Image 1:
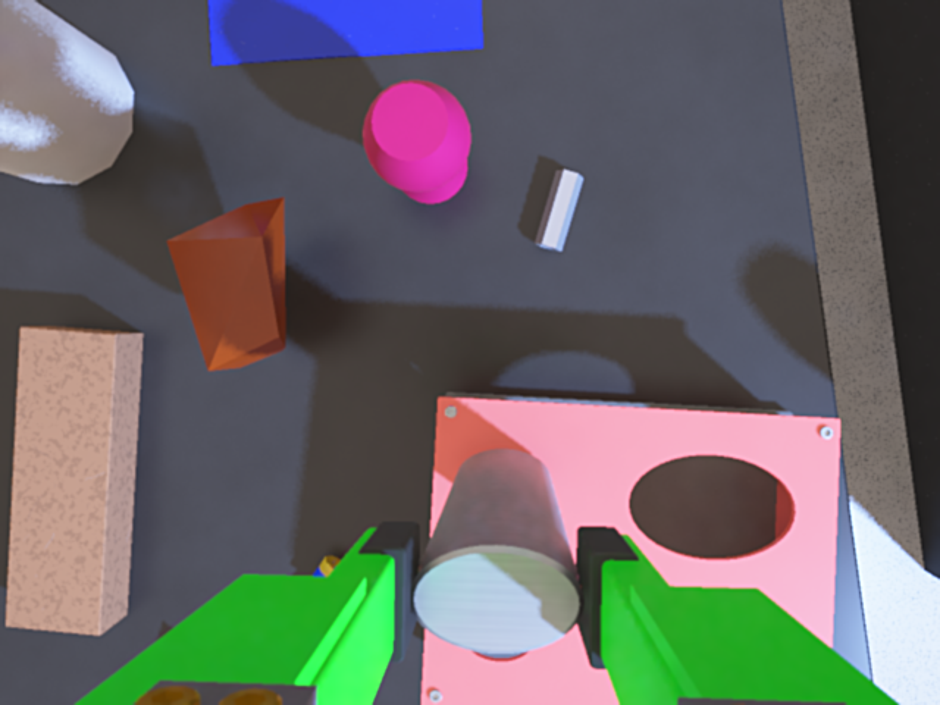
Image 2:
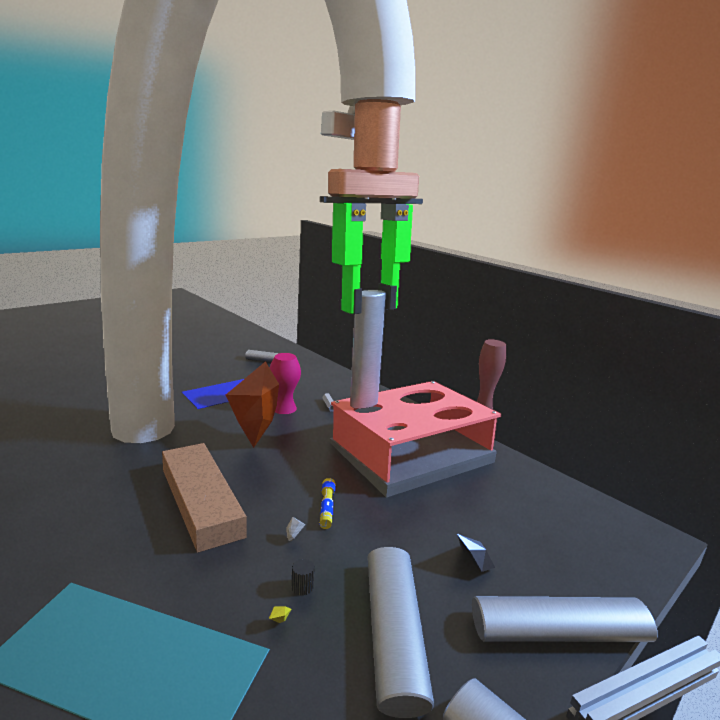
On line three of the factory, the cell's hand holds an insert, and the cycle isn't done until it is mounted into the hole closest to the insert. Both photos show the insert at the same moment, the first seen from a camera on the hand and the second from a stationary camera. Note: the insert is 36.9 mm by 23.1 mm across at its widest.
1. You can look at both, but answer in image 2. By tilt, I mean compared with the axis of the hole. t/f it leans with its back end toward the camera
true
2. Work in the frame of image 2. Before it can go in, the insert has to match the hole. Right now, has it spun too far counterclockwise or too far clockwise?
counterclockwise
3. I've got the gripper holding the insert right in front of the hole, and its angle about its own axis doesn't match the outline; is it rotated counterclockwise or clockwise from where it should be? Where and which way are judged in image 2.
It's rotated 2° counterclockwise from where it should be.
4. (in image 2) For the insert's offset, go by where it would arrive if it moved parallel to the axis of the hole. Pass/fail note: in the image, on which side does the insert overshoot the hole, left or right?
Left
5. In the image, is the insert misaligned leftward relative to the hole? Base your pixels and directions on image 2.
Yes
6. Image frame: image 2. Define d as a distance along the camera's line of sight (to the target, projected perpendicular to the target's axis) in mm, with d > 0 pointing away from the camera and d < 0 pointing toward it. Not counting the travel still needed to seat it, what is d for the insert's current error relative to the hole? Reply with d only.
5.1
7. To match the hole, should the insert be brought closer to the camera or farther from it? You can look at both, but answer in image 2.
Closer
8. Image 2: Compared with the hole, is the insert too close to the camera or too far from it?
Too far
